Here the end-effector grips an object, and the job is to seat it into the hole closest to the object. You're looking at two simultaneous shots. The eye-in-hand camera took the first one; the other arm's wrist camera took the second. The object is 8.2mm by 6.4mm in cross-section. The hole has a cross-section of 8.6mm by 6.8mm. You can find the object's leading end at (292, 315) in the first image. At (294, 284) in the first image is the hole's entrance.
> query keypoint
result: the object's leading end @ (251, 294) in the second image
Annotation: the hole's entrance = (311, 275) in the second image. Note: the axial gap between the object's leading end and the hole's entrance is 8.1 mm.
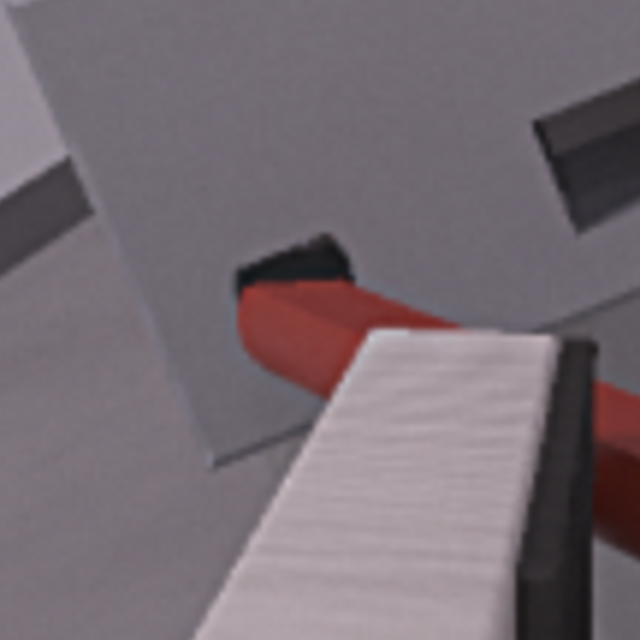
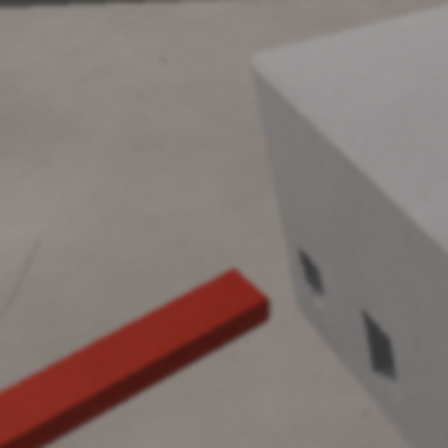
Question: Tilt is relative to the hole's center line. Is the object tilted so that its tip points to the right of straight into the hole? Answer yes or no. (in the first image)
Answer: no
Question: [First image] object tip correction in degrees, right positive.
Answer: 19
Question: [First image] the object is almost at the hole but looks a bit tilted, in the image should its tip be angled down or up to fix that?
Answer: its tip should be angled up.
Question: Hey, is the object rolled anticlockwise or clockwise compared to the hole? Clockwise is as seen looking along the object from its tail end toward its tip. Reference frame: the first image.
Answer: clockwise
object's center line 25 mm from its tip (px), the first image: (417, 371)
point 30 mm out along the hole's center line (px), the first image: (282, 410)
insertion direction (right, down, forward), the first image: [-0.10, -0.17, 0.98]
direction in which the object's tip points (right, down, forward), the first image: [-0.42, -0.04, 0.91]
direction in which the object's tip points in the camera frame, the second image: [0.67, -0.44, 0.60]
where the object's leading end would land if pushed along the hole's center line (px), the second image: (311, 275)
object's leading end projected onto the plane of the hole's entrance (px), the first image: (295, 285)
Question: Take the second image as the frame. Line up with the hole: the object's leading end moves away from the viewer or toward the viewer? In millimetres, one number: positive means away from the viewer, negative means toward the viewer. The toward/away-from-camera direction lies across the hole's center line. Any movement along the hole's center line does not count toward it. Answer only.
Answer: 0.0
